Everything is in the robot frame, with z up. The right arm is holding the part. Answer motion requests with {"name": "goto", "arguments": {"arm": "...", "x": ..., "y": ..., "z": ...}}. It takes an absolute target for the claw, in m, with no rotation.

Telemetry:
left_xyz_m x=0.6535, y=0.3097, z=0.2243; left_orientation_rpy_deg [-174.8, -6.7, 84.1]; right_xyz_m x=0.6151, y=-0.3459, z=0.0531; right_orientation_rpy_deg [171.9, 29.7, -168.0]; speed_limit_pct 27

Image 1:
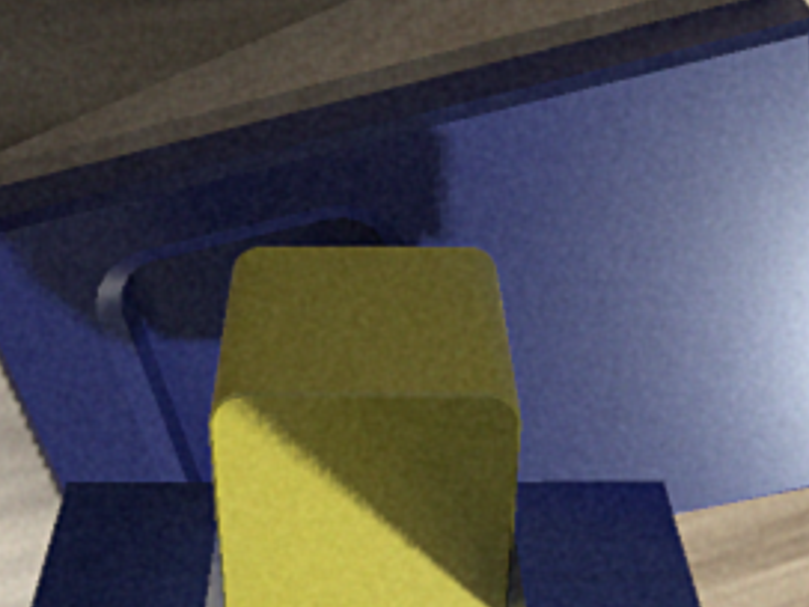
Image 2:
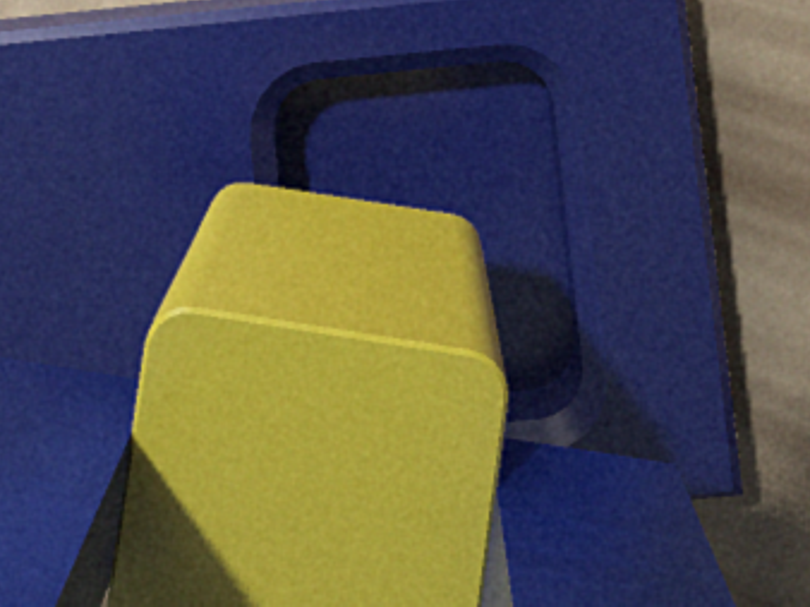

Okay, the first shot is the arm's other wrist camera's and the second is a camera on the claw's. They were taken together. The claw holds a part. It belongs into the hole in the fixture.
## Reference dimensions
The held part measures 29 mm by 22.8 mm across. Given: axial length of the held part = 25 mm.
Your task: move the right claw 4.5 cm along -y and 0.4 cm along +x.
{"name": "goto", "arguments": {"arm": "right", "x": 0.6191, "y": -0.3909, "z": 0.0531}}
